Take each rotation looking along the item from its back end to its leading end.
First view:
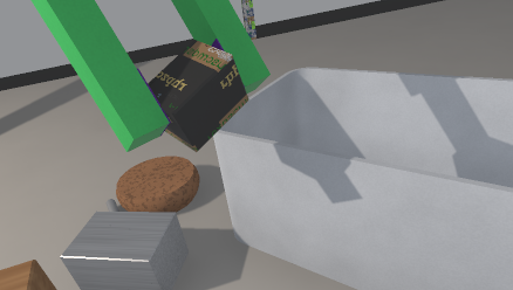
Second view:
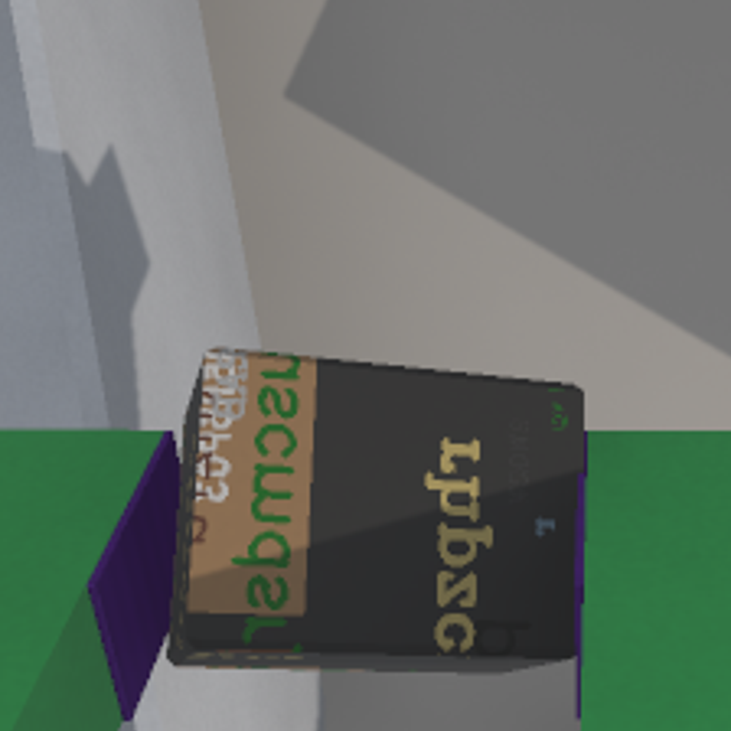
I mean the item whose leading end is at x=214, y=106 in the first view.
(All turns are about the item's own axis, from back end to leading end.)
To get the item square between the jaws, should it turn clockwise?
no
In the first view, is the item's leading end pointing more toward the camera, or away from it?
toward
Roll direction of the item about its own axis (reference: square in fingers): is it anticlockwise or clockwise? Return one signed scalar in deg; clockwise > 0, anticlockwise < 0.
21
